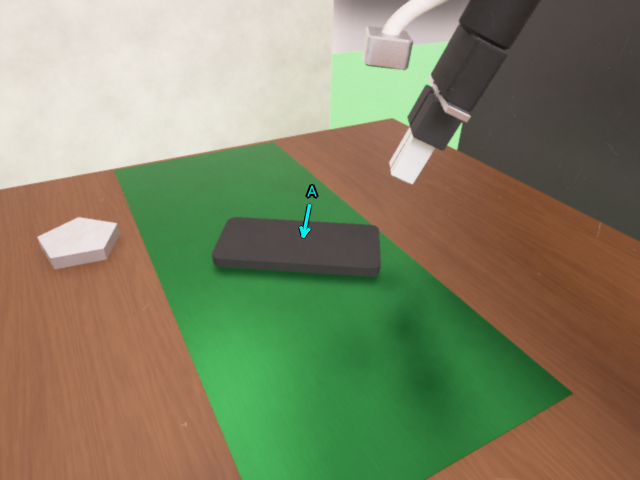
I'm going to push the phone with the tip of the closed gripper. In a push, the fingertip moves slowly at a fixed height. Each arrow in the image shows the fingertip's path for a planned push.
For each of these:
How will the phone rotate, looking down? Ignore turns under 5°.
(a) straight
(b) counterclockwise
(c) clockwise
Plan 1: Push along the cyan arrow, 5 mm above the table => a
